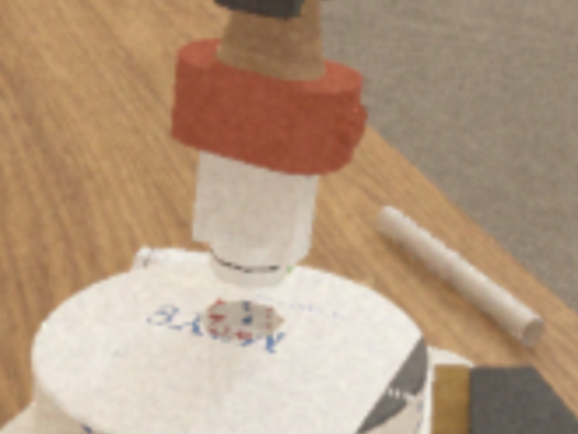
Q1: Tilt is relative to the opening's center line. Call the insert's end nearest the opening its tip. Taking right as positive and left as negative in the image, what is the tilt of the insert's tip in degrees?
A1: -3°
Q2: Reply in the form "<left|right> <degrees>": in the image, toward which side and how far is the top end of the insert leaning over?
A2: right 3
